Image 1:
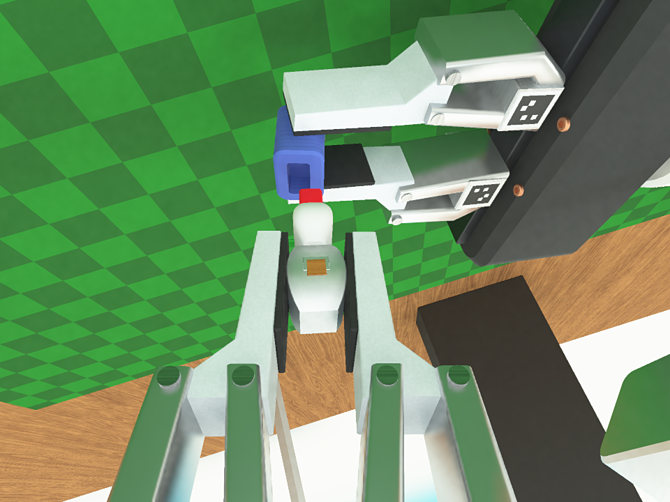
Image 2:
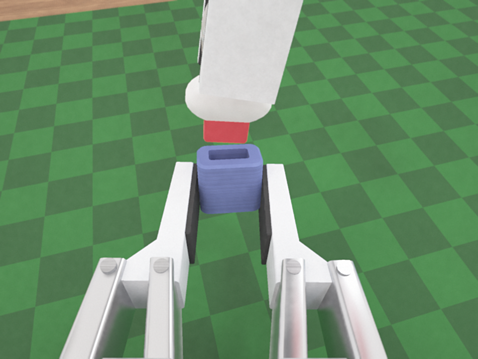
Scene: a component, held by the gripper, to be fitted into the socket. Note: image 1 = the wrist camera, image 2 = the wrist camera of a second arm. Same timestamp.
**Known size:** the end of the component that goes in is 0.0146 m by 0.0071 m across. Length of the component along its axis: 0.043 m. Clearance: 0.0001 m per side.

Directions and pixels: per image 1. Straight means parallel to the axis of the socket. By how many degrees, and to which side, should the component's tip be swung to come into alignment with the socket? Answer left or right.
4 degrees, right
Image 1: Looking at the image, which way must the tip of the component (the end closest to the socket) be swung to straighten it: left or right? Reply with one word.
right
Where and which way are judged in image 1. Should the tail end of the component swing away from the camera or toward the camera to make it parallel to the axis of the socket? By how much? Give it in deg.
6 deg away
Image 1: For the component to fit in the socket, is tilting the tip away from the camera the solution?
No
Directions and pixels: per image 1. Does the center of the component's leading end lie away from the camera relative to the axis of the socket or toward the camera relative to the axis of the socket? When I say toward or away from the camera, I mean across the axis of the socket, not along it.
away
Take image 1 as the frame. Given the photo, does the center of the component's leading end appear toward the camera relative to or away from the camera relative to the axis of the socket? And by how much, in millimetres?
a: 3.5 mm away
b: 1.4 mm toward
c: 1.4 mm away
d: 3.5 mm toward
c
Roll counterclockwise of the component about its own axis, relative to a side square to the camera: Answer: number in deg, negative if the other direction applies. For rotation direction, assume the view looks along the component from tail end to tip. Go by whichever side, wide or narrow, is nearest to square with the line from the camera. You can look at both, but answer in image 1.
-3
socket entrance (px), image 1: (298, 179)
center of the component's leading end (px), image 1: (310, 204)
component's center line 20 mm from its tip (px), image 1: (313, 253)
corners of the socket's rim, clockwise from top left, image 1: (286, 163), (309, 163), (310, 194), (288, 193)
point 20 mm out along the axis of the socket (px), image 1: (296, 228)
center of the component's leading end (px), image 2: (224, 137)
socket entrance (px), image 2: (228, 154)
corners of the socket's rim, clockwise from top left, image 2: (208, 150), (247, 148), (249, 158), (208, 160)
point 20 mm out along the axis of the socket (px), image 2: (228, 102)
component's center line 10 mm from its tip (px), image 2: (227, 110)
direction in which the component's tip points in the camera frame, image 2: [-0.11, 0.77, 0.63]
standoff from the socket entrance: 9.1 mm
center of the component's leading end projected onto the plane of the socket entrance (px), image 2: (225, 159)
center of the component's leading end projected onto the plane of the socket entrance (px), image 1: (311, 182)
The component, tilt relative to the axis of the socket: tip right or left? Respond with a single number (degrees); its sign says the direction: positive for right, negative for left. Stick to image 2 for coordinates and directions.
-6
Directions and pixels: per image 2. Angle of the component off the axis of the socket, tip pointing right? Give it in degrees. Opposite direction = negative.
-6
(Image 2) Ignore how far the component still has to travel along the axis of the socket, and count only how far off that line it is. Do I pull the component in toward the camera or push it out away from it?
Push it out away from the camera, 4.1 mm.
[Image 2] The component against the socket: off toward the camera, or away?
toward the camera
